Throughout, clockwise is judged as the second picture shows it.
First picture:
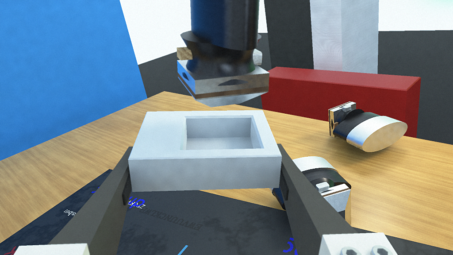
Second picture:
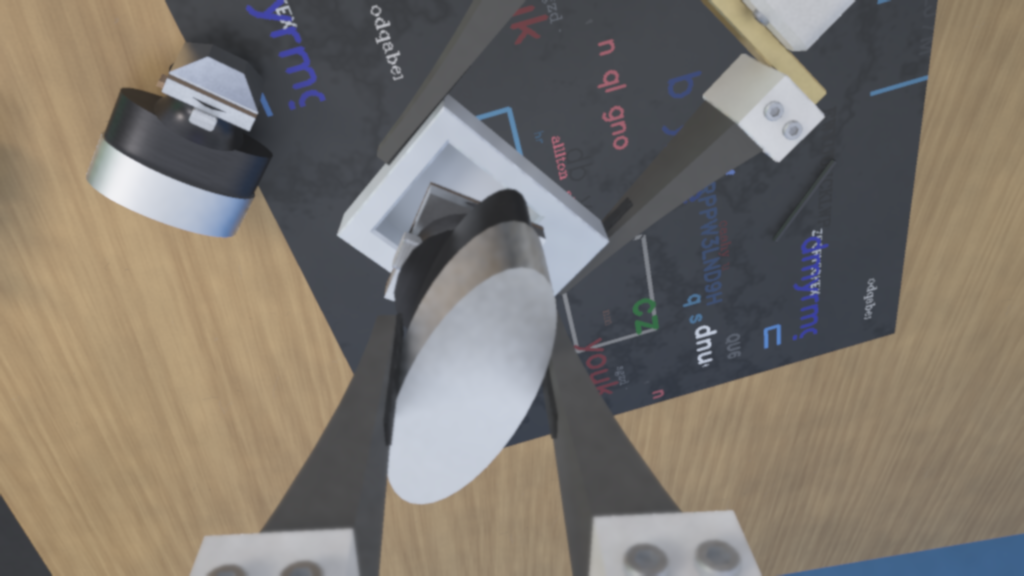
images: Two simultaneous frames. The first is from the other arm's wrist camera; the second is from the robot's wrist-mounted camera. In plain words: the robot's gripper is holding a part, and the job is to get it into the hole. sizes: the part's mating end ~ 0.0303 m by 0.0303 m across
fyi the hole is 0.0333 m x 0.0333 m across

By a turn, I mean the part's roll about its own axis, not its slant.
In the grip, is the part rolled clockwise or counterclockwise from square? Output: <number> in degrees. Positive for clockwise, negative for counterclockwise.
24.8
